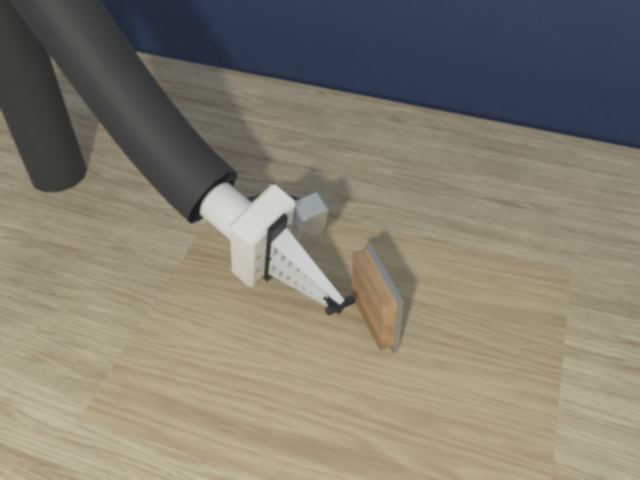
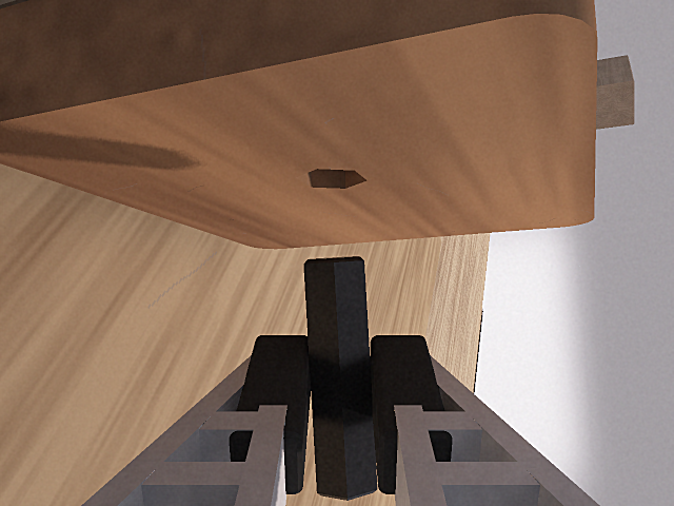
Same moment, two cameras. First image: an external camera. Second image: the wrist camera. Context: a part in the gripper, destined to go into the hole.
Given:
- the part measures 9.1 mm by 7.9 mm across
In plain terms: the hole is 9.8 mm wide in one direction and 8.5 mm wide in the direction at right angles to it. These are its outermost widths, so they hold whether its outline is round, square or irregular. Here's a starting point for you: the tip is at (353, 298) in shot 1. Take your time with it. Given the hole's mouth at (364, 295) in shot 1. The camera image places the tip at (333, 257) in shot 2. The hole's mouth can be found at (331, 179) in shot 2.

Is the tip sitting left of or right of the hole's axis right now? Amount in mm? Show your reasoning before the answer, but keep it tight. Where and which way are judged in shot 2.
Tip at (333, 257), hole at (331, 179)
Gap along the axis ≈ 10.8 mm
Pushed straight in, it lands at (334, 179)
Its miss has a component of 2.1 px right
Scale that way ≈ 7.36 px/mm
Offset = 2.1 / 7.36 = 0.3 mm
=> Right, 0.3 mm

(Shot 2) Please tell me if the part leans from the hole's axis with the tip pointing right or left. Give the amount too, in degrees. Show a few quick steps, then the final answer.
Tip at (333, 257)
30 mm back along its center line: (346, 483)
If it were straight, that would be at (333, 496)
The difference has a component of 14.0 px right
At about 7.79 px/mm, that's 14.0 / 7.79 = 1.8 mm
Its rear end leans asin(1.8 / 30) = 3° that way, so its tip points left
=> Left, 3°

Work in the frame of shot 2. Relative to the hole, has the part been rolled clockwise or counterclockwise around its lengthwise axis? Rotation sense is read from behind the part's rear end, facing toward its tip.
Clockwise

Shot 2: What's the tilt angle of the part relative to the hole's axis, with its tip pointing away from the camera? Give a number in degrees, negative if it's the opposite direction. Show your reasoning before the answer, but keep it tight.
If it were straight, the part would be seen about 80° from end-on
It's seen about 91° from end-on
Its rear end leans 91 - 80 = 11° away from the camera, so its tip points towards the camera
=> -11

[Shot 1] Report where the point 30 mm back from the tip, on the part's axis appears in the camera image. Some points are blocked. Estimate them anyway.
(326, 311)

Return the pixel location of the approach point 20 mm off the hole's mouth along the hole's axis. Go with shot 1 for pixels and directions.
(344, 301)

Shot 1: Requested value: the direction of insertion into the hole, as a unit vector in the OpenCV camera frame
[0.94, -0.25, 0.22]

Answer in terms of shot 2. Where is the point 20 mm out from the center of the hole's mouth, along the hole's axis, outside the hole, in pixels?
(331, 327)

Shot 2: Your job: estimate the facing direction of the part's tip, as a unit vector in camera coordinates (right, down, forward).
[-0.06, -1.00, 0.00]

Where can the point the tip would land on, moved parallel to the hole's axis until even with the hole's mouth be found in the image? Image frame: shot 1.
(364, 295)

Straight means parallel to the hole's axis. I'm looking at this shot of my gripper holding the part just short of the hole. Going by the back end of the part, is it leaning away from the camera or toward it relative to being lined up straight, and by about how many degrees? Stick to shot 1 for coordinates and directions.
Toward the camera, 6°

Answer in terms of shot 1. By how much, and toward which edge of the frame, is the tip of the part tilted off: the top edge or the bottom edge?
9° toward the top edge

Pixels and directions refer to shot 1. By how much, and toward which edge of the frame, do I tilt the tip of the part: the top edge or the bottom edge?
9° toward the bottom edge
